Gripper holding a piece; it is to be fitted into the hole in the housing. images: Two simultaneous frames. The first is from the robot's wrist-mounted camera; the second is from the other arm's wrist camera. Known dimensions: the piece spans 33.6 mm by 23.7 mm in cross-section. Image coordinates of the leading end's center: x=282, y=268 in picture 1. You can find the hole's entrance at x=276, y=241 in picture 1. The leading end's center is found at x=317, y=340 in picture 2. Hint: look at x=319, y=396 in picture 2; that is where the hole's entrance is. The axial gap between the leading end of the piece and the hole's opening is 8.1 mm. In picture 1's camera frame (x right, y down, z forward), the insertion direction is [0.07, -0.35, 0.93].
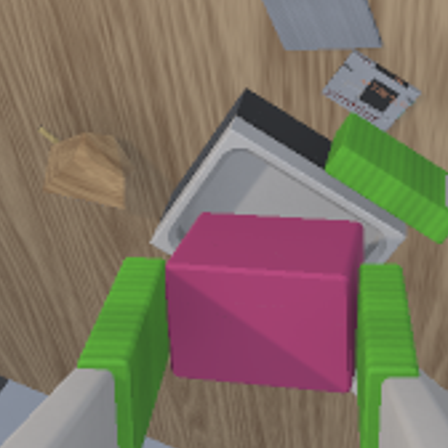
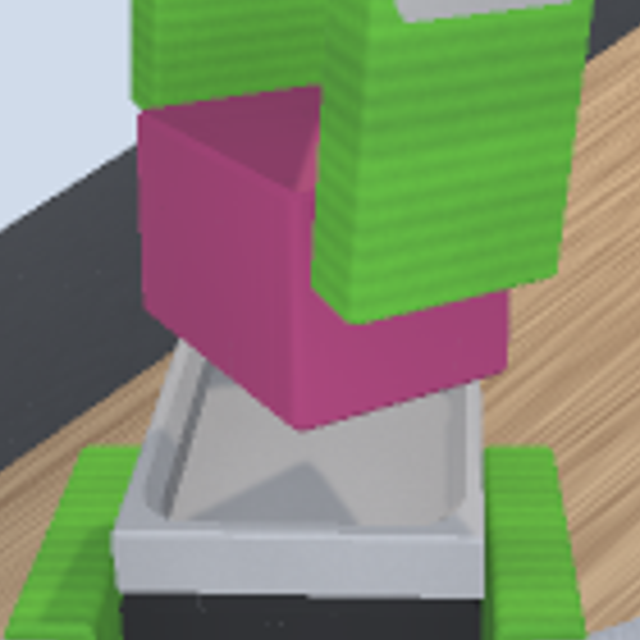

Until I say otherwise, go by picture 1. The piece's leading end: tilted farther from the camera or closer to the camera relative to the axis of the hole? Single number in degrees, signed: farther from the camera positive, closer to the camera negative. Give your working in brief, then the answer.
Leading end at x=282, y=268
20 mm back along its center line: x=258, y=324
If it were straight, that would be at x=271, y=333
The difference has a component of 5.9 px closer to the camera
At about 4.53 px/mm, that's 5.9 / 4.53 = 1.3 mm
Its tail end leans asin(1.3 / 20) = 4° that way, so its leading end points farther from the camera
Answer: 4
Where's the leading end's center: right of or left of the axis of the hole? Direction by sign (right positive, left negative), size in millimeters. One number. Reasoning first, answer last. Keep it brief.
Leading end at x=282, y=268, hole at x=276, y=241
Gap along the axis ≈ 8.1 mm
Pushed straight in, it lands at x=285, y=245
Its miss has a component of 10.2 px right
Scale that way ≈ 4.74 px/mm
Offset = 10.2 / 4.74 = 2.2 mm
Answer: 2.2
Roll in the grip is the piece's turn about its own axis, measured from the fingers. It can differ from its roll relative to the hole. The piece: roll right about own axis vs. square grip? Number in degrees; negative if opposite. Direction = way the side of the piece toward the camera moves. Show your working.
Across its leading end, its midline runs from x=205, y=263 to x=361, y=273
Square in the fingers, that would run from x=205, y=260 to x=361, y=277
So it's rolled about 3° left
Answer: -3
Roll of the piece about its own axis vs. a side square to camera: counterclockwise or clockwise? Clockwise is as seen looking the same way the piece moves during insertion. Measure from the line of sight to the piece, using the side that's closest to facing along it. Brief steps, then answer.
Across its leading end, its midline runs from x=205, y=263 to x=361, y=273
Square to the camera, that would run from x=209, y=236 to x=356, y=300
So it's rolled about 22° counterclockwise
Answer: Counterclockwise
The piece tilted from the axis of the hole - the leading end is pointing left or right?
Right
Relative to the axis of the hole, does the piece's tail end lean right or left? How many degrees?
7 degrees left
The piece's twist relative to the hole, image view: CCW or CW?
CCW
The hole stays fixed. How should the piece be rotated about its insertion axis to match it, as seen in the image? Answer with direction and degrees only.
clockwise 36 degrees
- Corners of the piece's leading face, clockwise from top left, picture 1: x=202, y=213, x=361, y=222, x=362, y=323, x=208, y=310
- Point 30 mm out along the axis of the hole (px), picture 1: x=258, y=335
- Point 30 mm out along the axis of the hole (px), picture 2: x=310, y=130
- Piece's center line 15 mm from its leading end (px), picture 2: x=316, y=196
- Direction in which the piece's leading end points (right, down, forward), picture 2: [-0.01, 0.97, 0.24]
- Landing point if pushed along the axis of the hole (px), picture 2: x=319, y=409
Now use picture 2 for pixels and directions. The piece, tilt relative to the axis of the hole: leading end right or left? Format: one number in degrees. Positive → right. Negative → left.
-1
